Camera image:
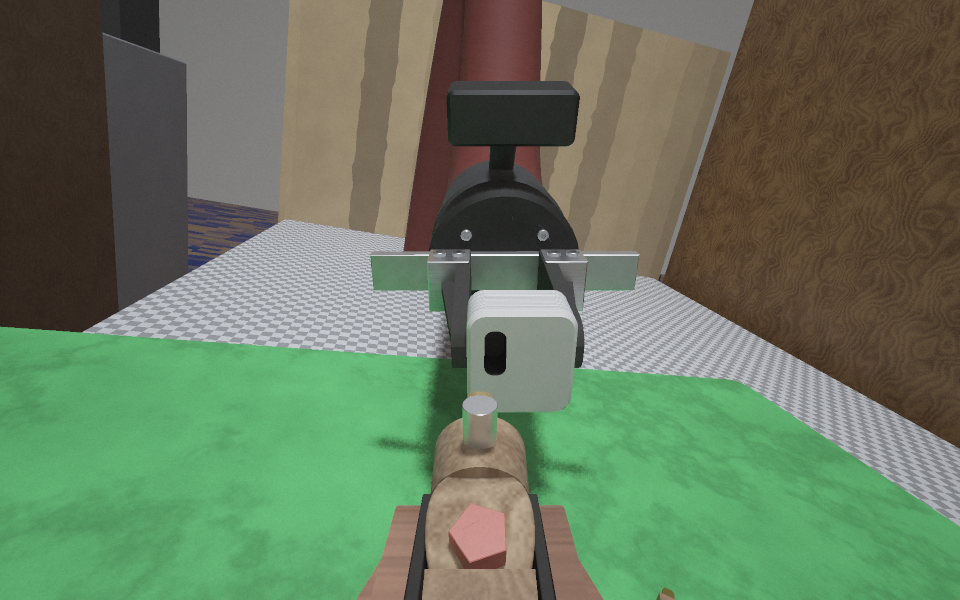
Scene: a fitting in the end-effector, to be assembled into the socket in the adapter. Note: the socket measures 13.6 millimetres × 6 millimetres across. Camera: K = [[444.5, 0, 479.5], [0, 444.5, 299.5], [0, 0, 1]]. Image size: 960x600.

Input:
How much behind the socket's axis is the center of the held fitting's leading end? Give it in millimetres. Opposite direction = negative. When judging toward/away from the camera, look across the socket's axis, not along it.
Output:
-1.5
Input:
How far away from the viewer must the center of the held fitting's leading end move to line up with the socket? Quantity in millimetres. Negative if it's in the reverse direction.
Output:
1.5
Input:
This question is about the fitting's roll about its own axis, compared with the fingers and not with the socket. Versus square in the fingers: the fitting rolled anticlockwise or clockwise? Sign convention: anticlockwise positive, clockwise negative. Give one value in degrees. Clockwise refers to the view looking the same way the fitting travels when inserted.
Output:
0
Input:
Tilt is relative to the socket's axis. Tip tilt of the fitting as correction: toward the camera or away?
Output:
As correction, the tip should be tilted 11° away from the camera.
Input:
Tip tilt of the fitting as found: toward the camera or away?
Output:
As found, the tip is tilted 11° toward the camera.
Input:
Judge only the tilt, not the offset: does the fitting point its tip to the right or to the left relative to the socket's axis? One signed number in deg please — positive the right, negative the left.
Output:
1
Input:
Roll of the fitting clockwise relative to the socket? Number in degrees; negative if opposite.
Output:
0
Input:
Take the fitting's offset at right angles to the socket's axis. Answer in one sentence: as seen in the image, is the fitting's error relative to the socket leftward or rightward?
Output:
Its error is leftward.
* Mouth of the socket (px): [495, 353]
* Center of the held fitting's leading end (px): [479, 412]
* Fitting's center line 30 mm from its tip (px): [479, 559]
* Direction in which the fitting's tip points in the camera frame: [0.00, -0.56, 0.83]
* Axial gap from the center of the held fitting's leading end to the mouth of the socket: 26.9 mm
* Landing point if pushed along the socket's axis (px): [479, 349]
